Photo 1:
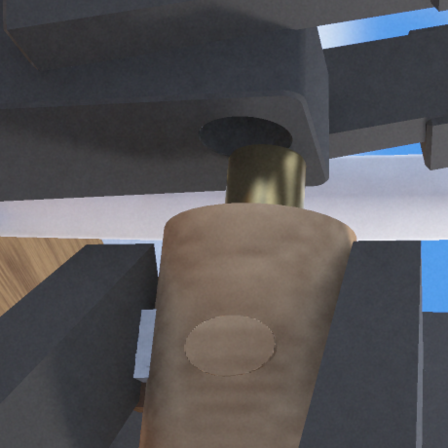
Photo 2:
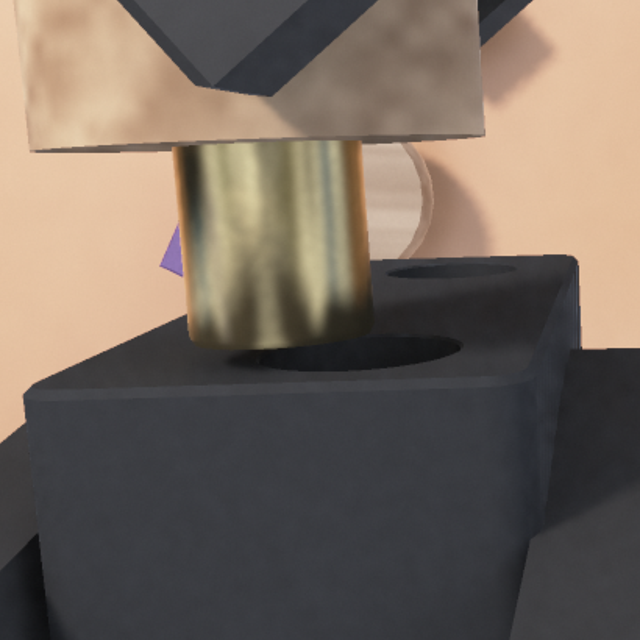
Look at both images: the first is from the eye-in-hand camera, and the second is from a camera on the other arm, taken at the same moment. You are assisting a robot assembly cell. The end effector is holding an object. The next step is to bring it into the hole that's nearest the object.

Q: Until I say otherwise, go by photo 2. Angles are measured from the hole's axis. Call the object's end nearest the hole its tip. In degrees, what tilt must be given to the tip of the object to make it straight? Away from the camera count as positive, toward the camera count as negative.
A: +2.3°
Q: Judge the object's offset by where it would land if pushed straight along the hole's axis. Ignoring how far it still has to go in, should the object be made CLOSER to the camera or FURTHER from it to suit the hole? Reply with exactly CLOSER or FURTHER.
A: FURTHER
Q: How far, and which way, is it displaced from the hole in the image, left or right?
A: 5 mm left
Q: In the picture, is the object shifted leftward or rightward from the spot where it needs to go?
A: It's shifted leftward.
